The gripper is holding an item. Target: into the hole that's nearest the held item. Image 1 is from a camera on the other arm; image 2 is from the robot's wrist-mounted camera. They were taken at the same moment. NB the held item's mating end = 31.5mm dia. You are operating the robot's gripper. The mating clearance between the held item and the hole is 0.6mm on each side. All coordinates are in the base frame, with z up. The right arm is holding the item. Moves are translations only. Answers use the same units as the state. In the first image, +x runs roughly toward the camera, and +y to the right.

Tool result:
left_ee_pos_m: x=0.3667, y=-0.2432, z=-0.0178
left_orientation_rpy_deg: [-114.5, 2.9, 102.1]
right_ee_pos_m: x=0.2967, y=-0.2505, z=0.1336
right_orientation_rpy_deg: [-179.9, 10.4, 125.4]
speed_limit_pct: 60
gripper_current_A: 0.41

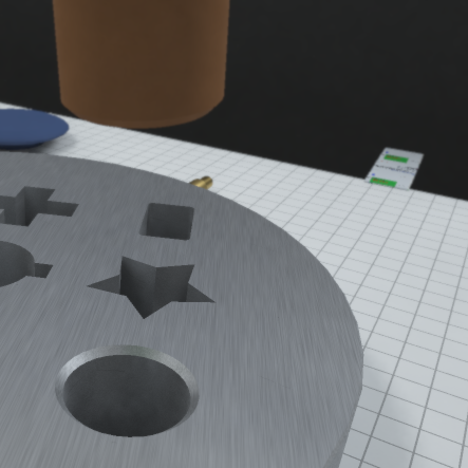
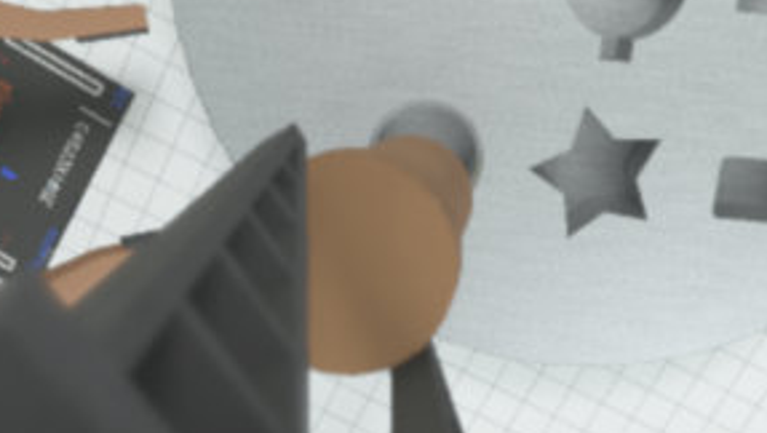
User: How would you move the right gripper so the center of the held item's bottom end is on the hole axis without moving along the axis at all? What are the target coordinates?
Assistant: x=0.2943, y=-0.2499, z=0.1336
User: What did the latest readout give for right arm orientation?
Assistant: [-179.9, 10.4, 125.4]
